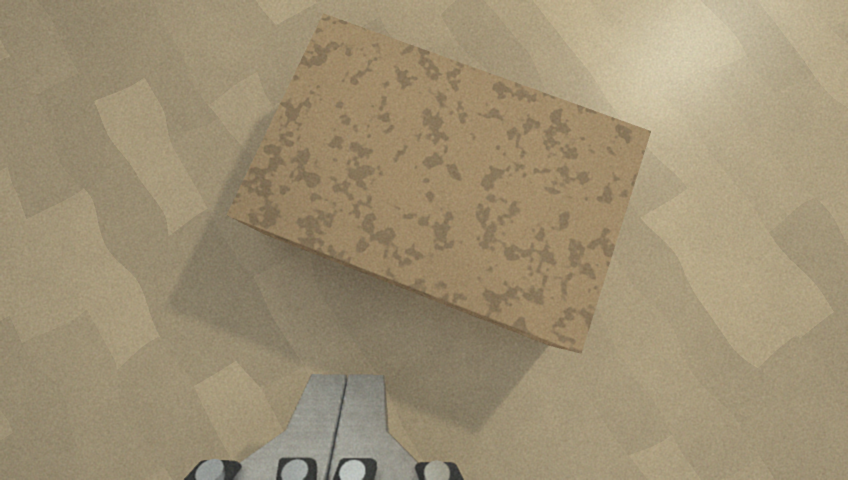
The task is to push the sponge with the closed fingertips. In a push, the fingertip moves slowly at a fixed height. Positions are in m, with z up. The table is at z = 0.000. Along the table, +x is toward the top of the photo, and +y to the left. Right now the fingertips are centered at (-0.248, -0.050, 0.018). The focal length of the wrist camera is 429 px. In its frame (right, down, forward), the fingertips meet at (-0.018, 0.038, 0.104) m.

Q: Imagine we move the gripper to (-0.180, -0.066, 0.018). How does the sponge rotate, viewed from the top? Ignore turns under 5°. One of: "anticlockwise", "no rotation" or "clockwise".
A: clockwise

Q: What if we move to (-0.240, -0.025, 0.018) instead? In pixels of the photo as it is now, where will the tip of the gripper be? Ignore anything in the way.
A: (247, 363)

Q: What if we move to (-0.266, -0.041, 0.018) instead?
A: (308, 479)

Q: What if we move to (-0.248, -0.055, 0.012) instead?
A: (372, 392)

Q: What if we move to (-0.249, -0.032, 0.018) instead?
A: (272, 404)
